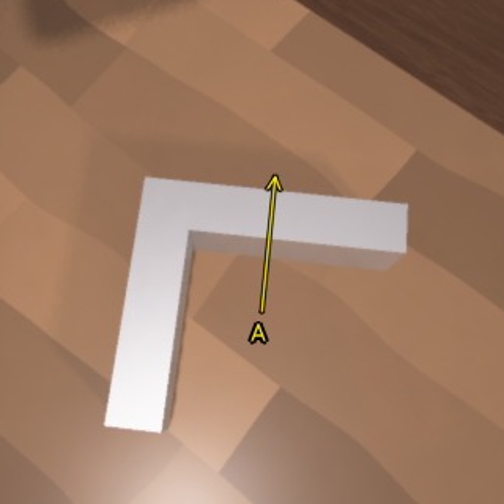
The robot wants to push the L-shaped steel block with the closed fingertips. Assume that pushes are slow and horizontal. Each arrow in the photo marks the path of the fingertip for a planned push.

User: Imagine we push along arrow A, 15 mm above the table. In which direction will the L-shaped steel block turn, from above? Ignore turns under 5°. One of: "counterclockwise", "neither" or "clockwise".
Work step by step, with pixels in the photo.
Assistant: The push goes from (261, 311) to (275, 176).
In the photo, it goes mostly up.
The center of mass is at (222, 268).
The push's line passes right of the center of mass.
Pushing up, right of the center of mass, turns it counterclockwise.
Answer: counterclockwise
